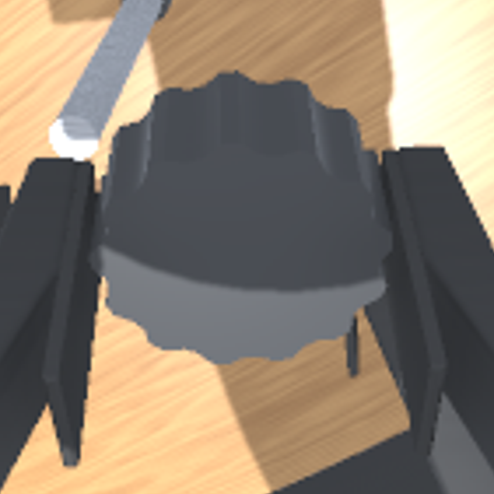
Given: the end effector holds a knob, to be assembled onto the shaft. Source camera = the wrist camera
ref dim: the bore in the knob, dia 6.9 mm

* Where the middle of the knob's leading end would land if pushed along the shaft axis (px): (246, 147)
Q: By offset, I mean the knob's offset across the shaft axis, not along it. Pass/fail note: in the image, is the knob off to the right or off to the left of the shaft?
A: Off to the right
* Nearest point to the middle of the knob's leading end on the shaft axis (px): (53, 177)
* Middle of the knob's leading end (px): (239, 188)
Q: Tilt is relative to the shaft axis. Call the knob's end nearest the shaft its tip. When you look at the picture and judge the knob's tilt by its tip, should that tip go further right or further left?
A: The tip should go further right.
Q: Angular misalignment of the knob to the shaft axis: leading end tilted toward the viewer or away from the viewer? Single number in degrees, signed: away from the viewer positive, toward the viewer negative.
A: -6.8
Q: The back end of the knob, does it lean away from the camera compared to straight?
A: Yes
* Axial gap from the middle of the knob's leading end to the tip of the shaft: 11 mm
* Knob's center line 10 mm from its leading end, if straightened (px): (232, 231)
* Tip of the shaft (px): (73, 138)
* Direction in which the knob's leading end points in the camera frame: [-0.01, -0.47, 0.88]
